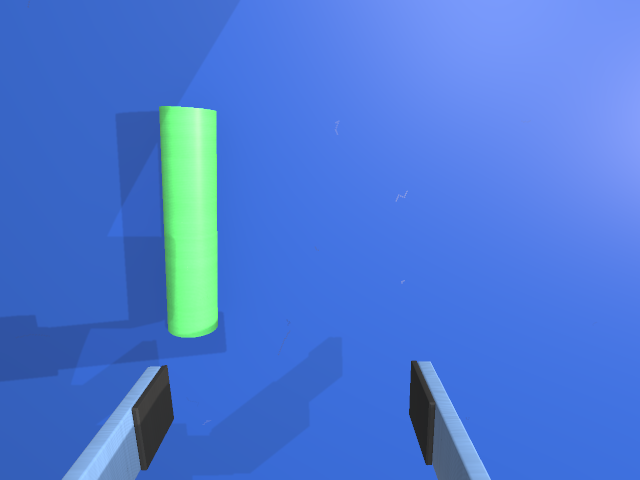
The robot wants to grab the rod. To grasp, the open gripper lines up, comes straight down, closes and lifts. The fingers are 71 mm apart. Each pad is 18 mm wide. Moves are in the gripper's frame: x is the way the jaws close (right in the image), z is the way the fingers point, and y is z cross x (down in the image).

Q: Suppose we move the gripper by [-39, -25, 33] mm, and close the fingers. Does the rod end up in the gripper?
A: No.

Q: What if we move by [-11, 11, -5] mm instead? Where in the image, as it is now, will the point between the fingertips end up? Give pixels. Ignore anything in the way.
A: [252, 435]
